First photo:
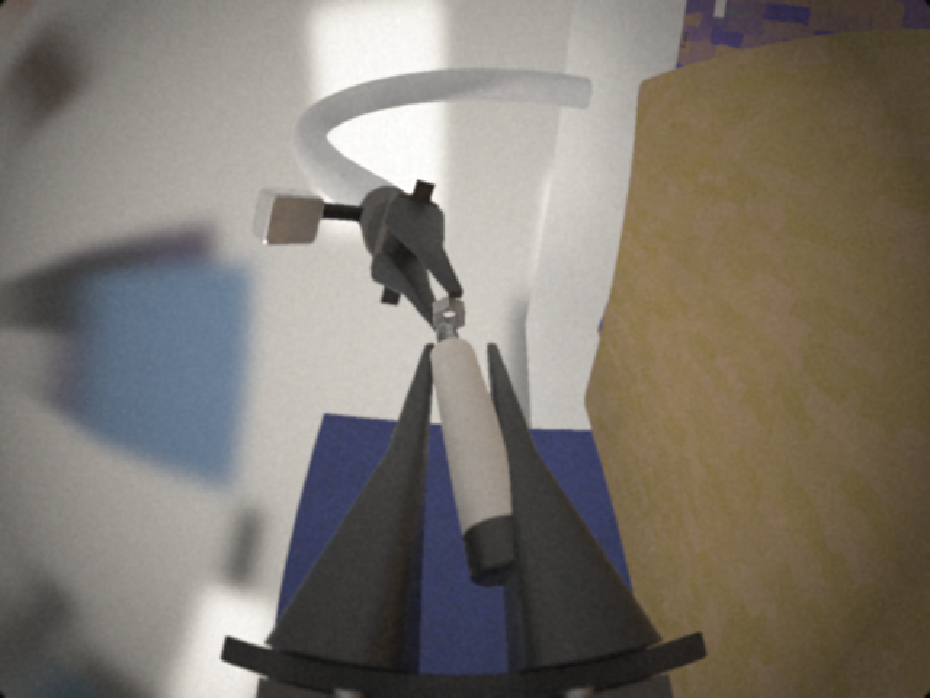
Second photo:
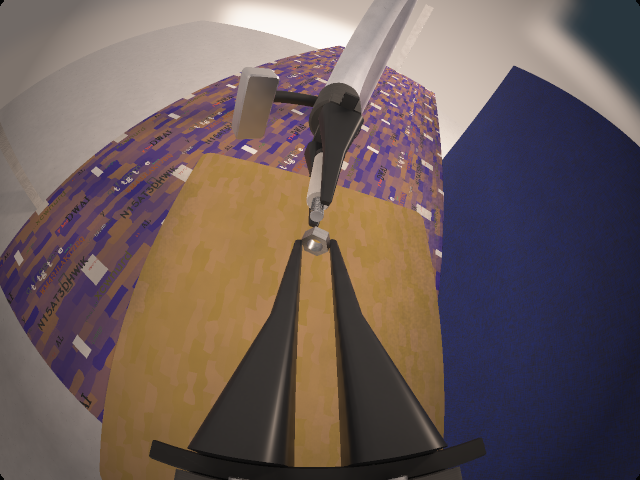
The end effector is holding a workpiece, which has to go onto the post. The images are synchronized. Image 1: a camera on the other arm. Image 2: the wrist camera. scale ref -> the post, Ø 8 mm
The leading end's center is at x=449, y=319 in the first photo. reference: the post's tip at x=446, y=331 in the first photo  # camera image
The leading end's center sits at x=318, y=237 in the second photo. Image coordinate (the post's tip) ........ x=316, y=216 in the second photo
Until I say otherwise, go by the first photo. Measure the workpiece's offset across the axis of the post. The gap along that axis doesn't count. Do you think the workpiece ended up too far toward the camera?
No
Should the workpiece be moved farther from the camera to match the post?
No
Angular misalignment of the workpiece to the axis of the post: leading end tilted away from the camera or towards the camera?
Away
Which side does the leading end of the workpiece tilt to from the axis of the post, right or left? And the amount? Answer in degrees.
Left, 6°
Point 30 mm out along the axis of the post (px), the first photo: x=437, y=295
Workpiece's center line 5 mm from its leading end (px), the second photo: x=315, y=243
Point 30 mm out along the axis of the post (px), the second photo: x=312, y=254
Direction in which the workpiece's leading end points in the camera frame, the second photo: [0.25, -0.64, 0.73]
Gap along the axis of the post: 12.9 mm
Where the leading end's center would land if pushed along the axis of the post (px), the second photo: x=319, y=222
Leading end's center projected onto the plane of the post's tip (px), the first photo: x=454, y=337
